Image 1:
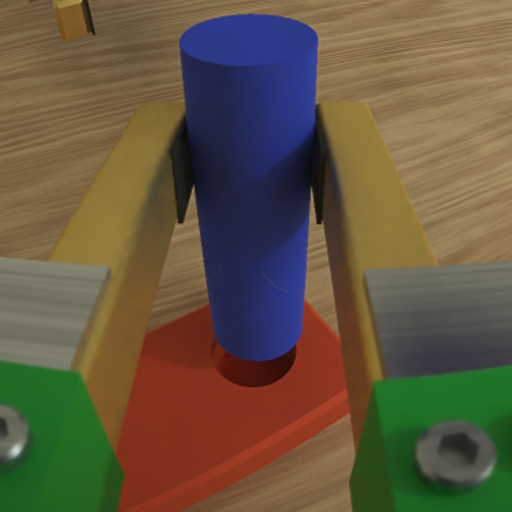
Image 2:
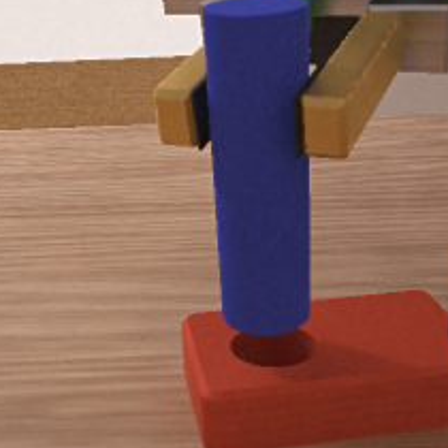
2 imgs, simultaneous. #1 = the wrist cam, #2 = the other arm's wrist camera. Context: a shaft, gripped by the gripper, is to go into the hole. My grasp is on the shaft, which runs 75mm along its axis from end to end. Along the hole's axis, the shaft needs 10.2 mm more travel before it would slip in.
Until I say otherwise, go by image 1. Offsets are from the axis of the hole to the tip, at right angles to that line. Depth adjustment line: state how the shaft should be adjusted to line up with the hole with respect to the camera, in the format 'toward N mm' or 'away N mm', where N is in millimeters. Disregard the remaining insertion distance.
toward 1.7 mm
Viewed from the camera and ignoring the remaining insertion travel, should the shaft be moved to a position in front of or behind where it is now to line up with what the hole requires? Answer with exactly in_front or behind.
in_front
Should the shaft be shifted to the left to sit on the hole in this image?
Yes
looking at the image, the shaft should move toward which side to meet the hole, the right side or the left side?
the left side
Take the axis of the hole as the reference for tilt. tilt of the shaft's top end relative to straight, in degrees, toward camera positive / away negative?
-4°
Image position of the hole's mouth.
(253, 349)
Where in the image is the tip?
(257, 324)
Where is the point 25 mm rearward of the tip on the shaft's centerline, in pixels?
(255, 256)
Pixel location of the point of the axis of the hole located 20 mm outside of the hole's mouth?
(251, 308)
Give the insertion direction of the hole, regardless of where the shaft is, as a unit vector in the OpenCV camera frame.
[0.00, 0.81, 0.59]
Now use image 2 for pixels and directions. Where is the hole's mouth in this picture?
(273, 345)
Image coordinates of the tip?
(266, 311)
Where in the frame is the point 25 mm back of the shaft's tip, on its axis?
(262, 221)
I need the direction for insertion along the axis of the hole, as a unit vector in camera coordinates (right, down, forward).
[0.05, 0.91, 0.41]
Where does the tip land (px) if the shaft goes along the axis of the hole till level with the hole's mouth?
(266, 347)
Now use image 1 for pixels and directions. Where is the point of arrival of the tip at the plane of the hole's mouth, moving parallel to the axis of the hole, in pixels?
(258, 343)
